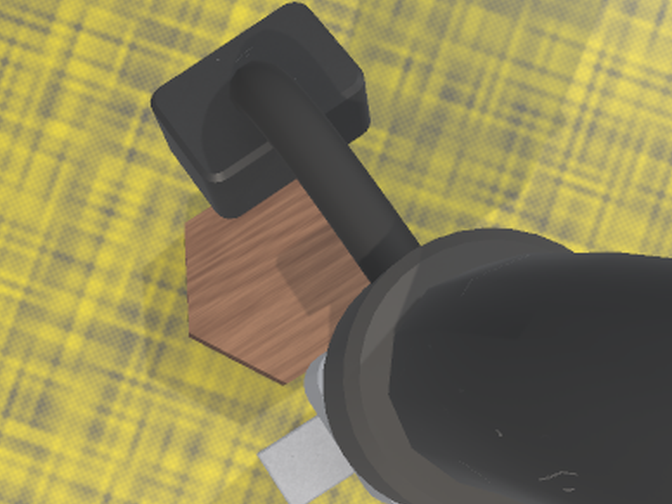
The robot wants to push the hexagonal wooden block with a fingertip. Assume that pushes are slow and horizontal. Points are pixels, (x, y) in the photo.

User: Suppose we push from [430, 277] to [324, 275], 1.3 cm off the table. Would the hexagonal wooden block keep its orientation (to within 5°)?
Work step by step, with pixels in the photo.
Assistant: In the photo, it goes mostly left.
The center of mass is at [279, 277].
The push's line passes through the center of mass.
Pushing left, through the center of mass, slides it with almost no turn.
Answer: Yes
